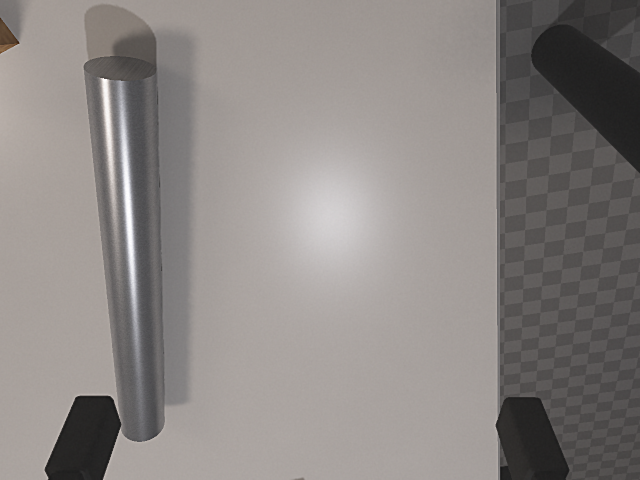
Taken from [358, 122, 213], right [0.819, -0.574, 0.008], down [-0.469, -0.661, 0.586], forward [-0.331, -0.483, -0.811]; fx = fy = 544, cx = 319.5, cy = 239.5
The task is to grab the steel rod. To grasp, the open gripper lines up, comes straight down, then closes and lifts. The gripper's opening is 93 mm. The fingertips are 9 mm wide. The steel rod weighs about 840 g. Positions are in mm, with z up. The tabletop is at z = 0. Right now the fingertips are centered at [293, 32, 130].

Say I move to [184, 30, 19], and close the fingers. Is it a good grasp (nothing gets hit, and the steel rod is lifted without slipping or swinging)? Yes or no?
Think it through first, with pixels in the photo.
Open fingertips: [30, 301] and [227, 302]
Their height above the table: 19 mm
Way in: clear.
The fingers overlap it by 6 mm from their tips.
They meet a corner or a slope.
That's too steep for friction to hold.
Answer: No

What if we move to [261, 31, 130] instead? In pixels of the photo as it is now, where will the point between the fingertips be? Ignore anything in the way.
[215, 455]

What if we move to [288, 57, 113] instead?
[235, 309]
